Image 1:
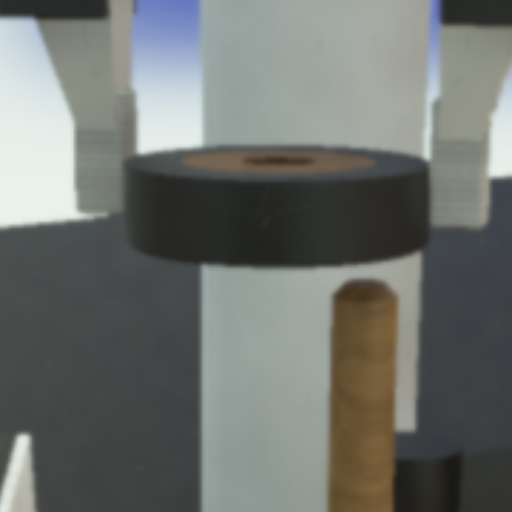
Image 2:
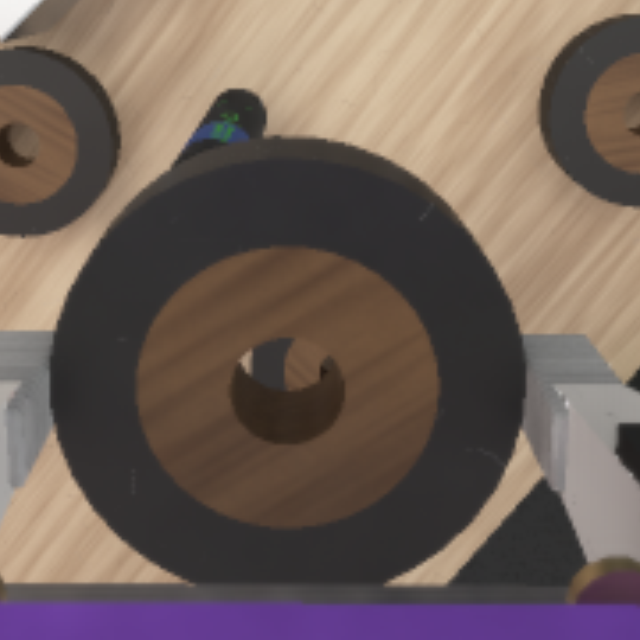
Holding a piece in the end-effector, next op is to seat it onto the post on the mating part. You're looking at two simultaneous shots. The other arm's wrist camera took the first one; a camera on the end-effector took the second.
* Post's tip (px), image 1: (365, 282)
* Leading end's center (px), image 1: (277, 242)
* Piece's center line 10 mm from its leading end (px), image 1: (278, 176)
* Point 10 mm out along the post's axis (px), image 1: (367, 215)
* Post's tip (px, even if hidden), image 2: (161, 293)
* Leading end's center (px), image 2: (287, 343)
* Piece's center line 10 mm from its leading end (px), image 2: (287, 382)
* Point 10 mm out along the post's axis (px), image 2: (148, 324)
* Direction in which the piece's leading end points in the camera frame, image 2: [0.00, -0.22, 0.98]
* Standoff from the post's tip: 4.5 mm
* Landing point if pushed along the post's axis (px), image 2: (288, 328)
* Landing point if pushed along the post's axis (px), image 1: (277, 272)
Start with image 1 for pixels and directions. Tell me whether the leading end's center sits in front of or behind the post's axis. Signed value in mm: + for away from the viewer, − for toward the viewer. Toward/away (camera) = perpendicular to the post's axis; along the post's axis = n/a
6.4
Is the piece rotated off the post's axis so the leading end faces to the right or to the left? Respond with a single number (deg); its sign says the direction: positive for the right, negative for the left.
0
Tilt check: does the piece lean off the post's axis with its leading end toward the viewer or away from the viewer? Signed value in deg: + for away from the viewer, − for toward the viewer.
-1
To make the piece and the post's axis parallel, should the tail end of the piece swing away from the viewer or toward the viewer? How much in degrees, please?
Toward, 1°
